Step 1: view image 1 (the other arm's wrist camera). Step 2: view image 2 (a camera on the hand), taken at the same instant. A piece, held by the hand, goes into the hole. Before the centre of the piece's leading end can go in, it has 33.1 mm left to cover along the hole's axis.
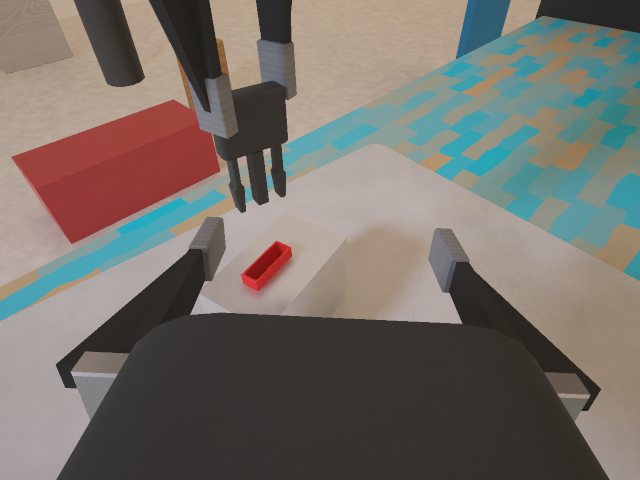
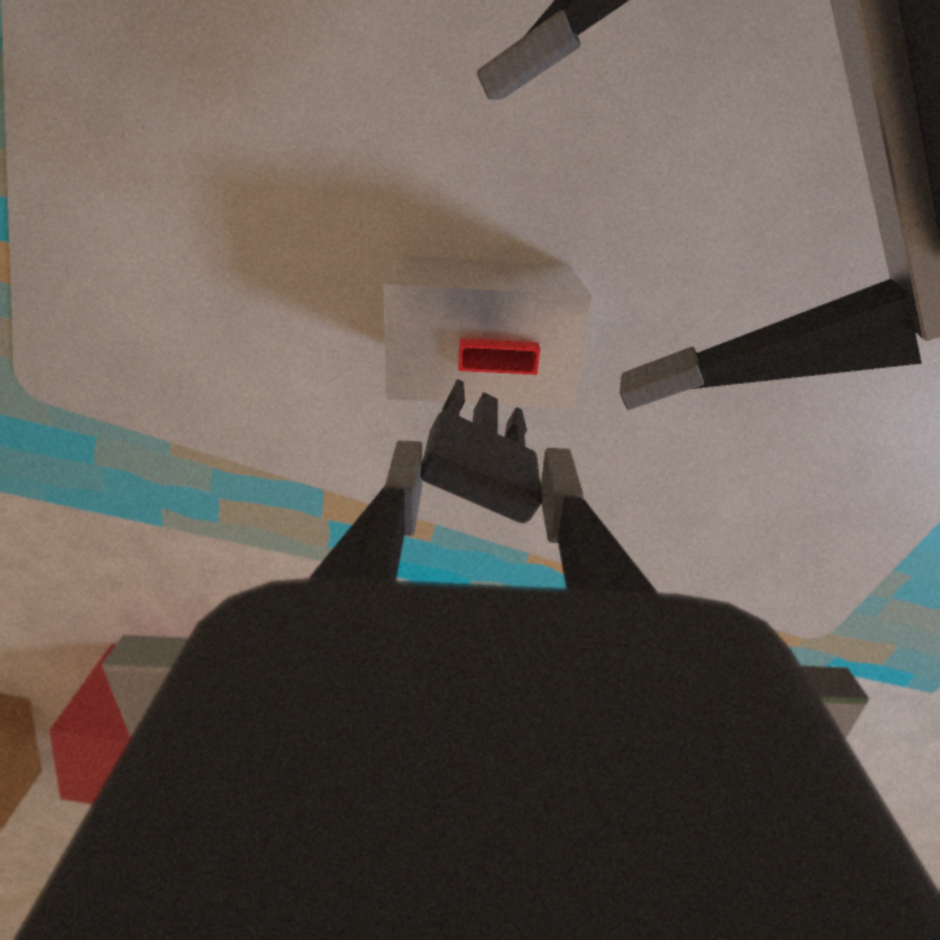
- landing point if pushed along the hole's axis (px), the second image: [484, 365]
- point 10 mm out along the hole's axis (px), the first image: [264, 246]
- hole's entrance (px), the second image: [499, 359]
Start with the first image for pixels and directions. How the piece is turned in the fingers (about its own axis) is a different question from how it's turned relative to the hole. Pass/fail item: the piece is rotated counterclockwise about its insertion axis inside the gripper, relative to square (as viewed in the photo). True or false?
False
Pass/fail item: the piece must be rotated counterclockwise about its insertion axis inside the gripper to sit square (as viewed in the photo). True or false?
True
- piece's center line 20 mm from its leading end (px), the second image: [484, 432]
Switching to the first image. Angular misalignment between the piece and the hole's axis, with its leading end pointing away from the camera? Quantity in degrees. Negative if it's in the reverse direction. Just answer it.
-1
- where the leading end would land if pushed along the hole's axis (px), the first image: [269, 252]
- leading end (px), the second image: [485, 403]
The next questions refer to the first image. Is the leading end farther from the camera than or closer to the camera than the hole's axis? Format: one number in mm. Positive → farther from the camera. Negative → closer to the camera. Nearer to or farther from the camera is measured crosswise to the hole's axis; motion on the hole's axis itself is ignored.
5.1
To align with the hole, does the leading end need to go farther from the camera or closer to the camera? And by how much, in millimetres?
5.1 mm closer
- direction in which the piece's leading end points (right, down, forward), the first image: [0.01, 0.74, 0.68]
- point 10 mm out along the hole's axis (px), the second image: [499, 369]
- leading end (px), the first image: [260, 200]
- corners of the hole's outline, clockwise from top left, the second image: [462, 347], [537, 351], [534, 372], [461, 368]
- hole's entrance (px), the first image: [266, 260]
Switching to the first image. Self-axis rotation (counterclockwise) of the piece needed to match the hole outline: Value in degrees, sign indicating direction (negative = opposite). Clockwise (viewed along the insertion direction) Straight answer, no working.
23
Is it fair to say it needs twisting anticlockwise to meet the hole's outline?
Yes
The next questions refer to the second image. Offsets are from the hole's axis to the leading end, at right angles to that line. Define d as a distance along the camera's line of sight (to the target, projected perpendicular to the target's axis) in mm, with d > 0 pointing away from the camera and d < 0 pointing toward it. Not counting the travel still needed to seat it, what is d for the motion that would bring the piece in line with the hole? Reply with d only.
-1.8
